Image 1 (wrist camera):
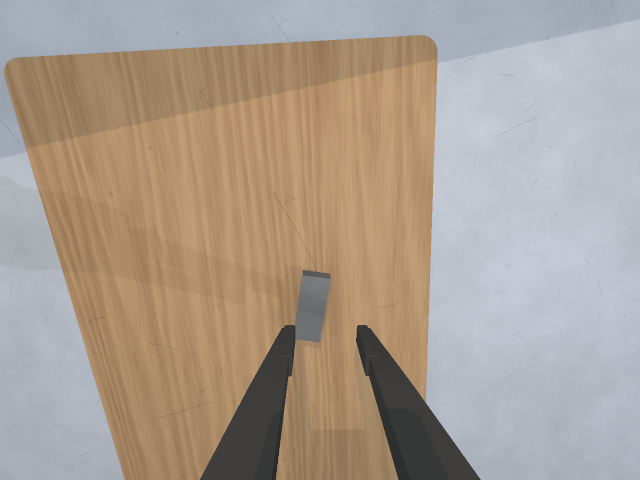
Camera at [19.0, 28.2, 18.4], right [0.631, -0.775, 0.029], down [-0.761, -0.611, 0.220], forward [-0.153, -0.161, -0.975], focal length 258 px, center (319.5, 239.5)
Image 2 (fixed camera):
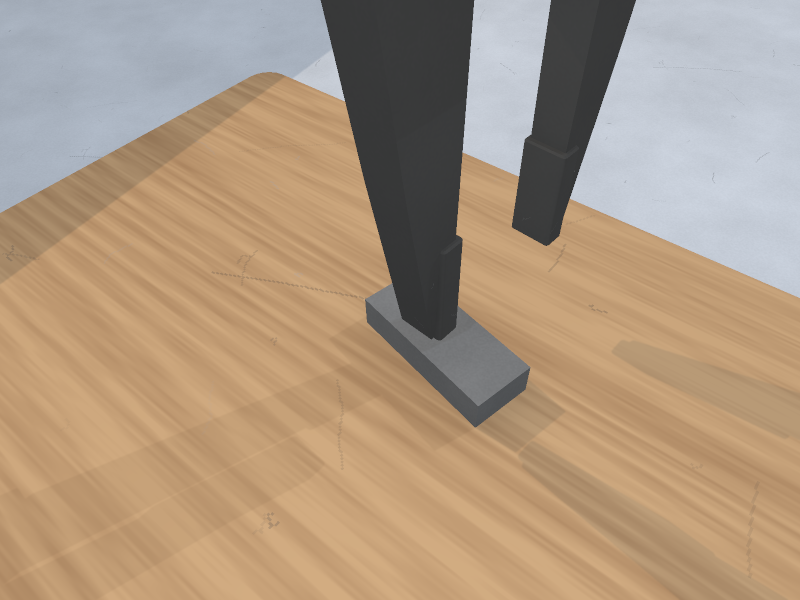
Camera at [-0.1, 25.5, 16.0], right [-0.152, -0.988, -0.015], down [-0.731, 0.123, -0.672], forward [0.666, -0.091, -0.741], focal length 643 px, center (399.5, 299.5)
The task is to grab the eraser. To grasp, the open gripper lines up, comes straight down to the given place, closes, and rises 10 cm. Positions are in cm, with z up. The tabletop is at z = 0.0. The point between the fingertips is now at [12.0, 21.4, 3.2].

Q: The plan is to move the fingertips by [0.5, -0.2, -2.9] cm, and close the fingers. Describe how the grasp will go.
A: A finger hits the eraser on the way in.

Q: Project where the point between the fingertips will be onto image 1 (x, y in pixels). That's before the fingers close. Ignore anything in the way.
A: [330, 308]

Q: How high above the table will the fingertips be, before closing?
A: 0.4 cm
